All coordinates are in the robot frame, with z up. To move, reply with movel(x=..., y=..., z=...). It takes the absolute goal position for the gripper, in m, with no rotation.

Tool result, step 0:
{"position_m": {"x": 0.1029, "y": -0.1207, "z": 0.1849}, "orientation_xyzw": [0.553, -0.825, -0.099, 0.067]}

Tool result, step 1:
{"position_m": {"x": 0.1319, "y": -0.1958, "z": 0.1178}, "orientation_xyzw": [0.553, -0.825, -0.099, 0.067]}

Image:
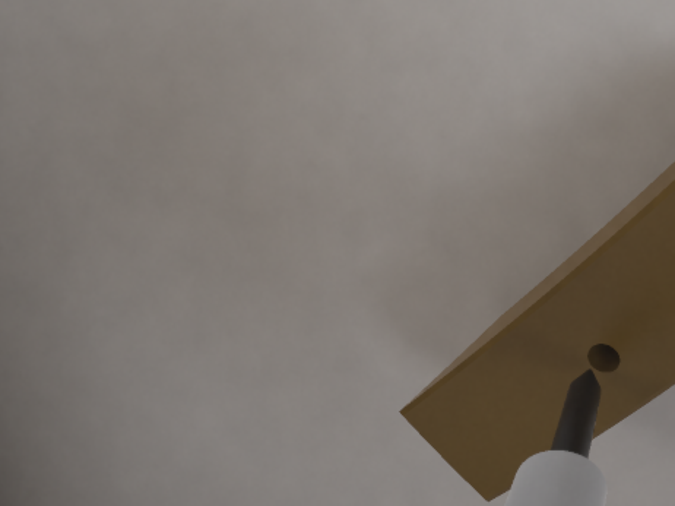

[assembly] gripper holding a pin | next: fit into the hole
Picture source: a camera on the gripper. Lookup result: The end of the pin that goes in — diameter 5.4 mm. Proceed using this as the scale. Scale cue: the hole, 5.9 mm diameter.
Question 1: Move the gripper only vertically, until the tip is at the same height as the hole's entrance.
movel(x=0.1319, y=-0.1958, z=0.1164)

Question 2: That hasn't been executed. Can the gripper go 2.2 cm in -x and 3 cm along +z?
movel(x=0.1099, y=-0.1958, z=0.1478)

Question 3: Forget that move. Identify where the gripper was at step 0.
{"x": 0.1029, "y": -0.1207, "z": 0.1849}
